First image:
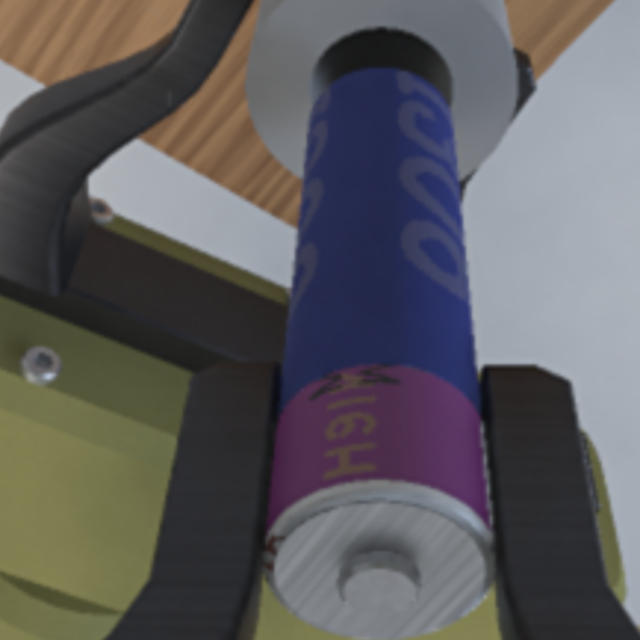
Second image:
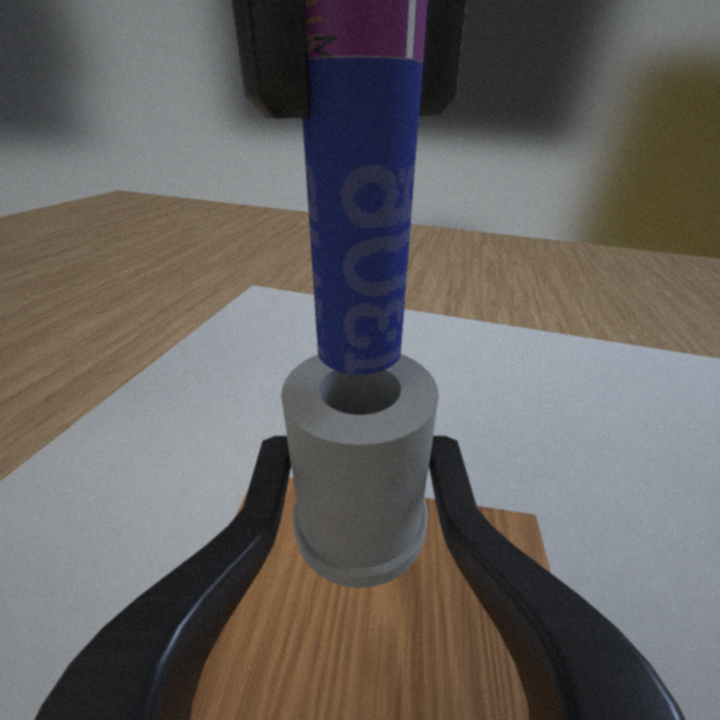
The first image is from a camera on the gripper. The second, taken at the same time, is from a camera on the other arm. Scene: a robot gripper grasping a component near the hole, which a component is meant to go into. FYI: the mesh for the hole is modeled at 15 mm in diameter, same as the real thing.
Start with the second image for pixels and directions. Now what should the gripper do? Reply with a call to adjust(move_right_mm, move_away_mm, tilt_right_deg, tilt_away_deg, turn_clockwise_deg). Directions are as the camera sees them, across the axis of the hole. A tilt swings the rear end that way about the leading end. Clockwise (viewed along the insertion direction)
adjust(0.1, -0.2, 0, 0, 0)

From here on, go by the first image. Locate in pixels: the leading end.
x=380, y=129

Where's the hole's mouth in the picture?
x=381, y=91

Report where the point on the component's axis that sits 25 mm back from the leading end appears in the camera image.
x=380, y=298

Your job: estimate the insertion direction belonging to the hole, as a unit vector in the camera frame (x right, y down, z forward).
[0.01, -0.52, 0.85]

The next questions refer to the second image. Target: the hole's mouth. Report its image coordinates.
x=359, y=387

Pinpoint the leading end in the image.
x=359, y=352

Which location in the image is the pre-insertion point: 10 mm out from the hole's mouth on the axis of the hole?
x=359, y=340

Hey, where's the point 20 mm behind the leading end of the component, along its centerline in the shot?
x=359, y=234

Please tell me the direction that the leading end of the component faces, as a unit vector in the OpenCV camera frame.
[0.00, 0.83, 0.55]

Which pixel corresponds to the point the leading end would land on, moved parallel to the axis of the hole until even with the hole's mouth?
x=359, y=386

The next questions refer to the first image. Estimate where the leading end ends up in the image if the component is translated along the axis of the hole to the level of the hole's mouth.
x=381, y=89
